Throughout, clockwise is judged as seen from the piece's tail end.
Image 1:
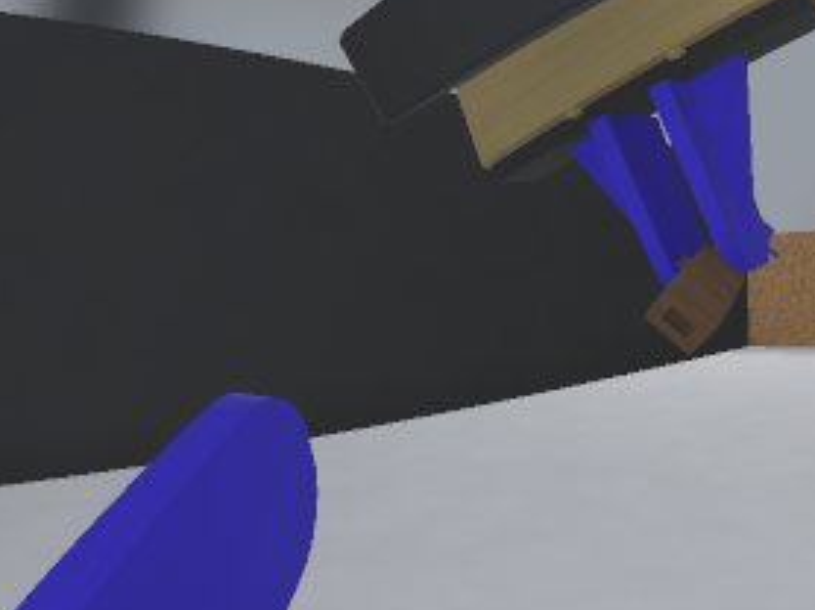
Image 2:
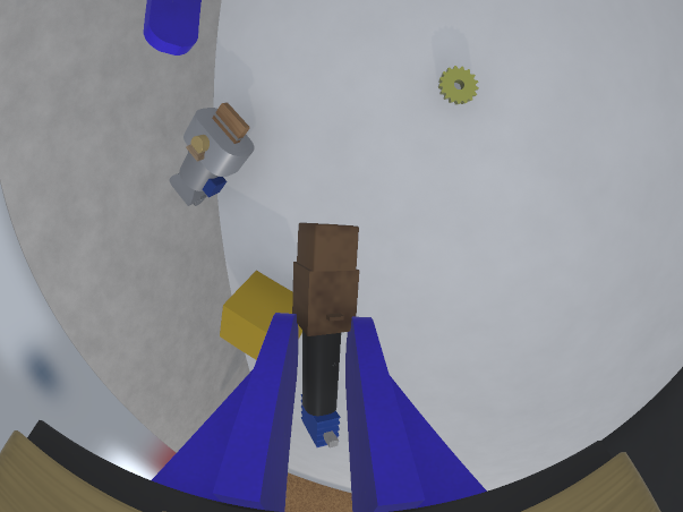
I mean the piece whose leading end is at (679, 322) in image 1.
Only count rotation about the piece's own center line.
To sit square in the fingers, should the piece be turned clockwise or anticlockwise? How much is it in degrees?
22 deg anticlockwise
